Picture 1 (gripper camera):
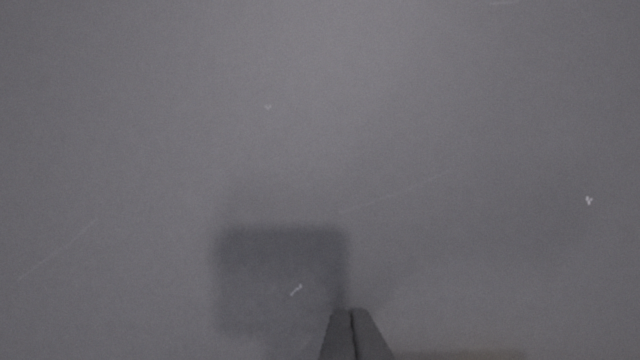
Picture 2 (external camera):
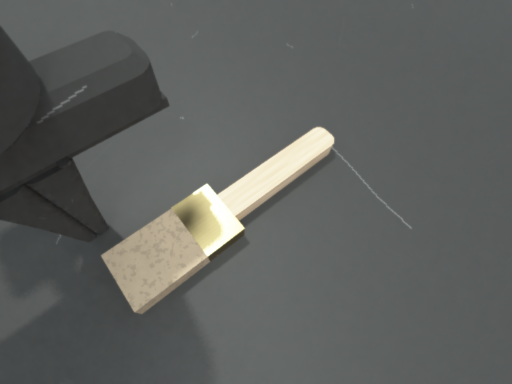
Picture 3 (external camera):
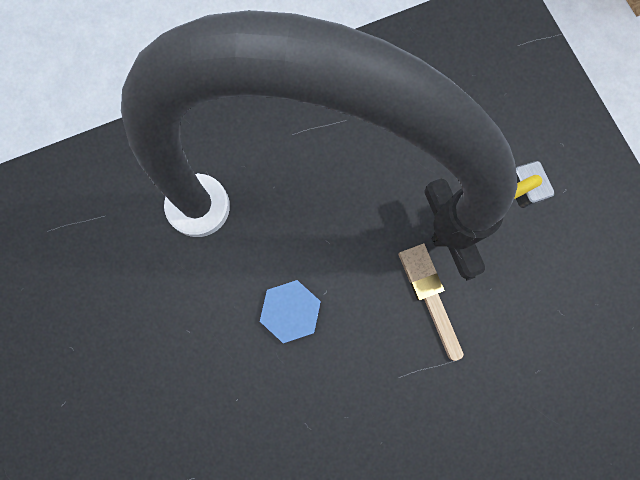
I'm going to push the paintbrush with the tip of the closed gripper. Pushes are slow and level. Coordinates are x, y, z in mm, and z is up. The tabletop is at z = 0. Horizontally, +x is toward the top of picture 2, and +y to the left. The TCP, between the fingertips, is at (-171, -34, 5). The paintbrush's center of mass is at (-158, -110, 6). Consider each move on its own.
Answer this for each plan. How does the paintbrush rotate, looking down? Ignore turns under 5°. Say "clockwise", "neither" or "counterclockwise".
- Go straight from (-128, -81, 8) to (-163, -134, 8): clockwise
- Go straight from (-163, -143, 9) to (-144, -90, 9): counterclockwise
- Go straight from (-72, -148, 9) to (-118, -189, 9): clockwise
